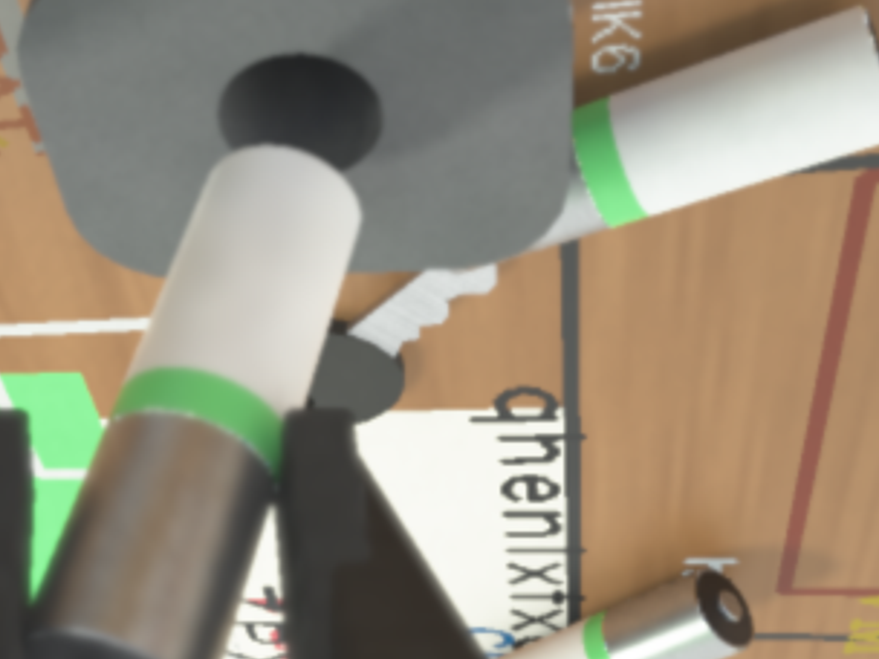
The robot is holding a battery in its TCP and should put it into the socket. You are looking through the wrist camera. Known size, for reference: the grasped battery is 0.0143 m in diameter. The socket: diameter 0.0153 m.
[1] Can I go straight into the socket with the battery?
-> No. Tilt the battery's rear end 9.5 deg right, pivoting on its tip. Move the battery 1 mm right and 4 mm toward the camera. Then slide it straight in.
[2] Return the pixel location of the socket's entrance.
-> (299, 119)
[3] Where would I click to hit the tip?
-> (282, 204)
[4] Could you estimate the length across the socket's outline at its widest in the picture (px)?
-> 166 px
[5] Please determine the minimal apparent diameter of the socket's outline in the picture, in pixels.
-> 126 px
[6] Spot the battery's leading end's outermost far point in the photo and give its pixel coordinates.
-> (276, 257)
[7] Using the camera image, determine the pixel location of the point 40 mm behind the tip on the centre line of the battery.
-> (149, 568)
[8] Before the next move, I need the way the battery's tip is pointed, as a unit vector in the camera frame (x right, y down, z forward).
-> [0.32, -0.74, 0.60]
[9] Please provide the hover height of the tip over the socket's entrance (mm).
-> 7 mm
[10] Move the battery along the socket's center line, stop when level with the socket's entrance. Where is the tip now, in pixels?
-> (289, 149)
